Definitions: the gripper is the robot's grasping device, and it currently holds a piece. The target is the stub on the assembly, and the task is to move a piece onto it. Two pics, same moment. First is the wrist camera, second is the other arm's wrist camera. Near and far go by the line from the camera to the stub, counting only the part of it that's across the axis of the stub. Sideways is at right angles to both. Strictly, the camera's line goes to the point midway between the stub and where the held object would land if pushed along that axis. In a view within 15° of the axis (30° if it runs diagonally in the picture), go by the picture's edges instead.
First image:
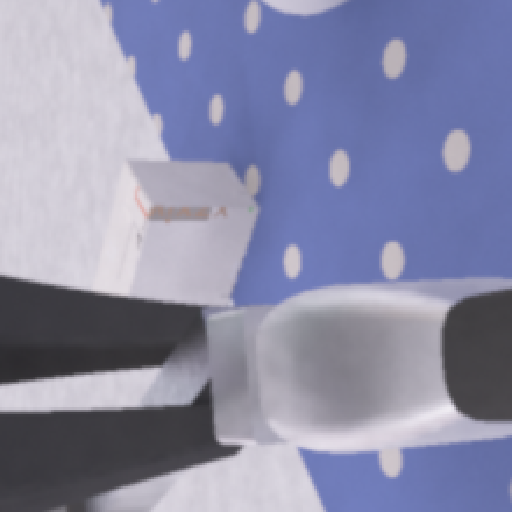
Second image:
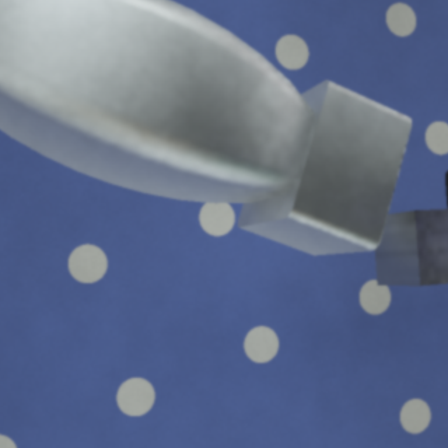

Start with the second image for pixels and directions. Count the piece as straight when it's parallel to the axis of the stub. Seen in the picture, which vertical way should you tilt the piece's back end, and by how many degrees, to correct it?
Down, 22°
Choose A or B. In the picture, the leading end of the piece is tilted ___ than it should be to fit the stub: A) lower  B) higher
A
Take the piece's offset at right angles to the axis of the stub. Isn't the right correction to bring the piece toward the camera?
Yes
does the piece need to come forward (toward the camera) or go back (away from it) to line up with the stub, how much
forward, 1 mm
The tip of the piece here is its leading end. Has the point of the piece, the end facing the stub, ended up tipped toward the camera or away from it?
Toward the camera
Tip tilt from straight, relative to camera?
3° toward the camera.
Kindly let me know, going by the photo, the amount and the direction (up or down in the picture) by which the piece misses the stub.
Up, 6 mm
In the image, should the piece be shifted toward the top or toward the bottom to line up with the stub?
Toward the bottom
